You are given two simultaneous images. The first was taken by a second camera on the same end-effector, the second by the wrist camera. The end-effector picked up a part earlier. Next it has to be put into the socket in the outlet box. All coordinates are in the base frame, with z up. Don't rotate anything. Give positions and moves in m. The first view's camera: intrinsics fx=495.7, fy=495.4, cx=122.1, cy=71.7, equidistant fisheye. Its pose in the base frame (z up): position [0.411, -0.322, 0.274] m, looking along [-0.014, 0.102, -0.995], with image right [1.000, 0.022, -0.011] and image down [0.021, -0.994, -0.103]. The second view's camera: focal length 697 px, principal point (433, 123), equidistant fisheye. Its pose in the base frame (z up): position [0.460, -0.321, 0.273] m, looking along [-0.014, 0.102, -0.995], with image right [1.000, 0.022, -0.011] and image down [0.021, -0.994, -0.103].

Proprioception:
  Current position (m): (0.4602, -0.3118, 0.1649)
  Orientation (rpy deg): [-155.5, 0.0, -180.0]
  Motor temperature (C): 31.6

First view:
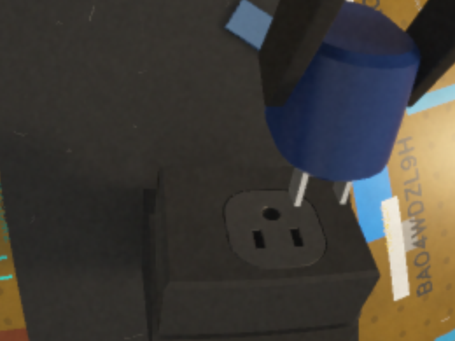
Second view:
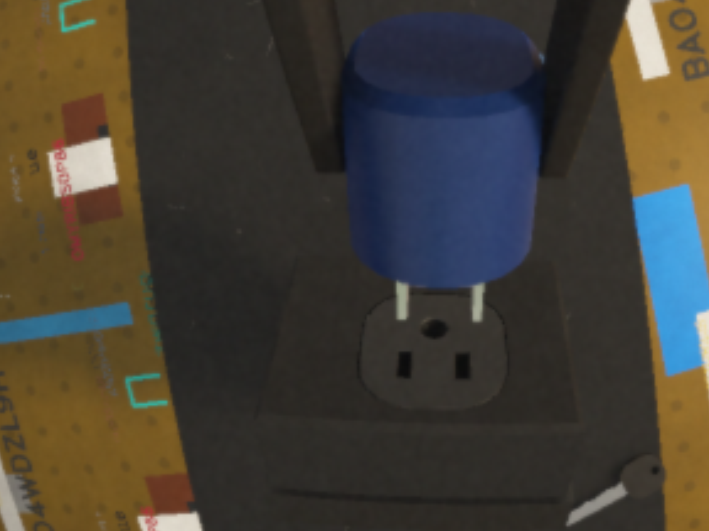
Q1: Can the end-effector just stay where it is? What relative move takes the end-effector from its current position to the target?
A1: (0.0000, 0.0000, 0.0000)
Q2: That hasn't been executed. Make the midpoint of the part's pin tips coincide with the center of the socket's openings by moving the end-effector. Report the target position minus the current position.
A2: (-0.0011, -0.0166, -0.0281)
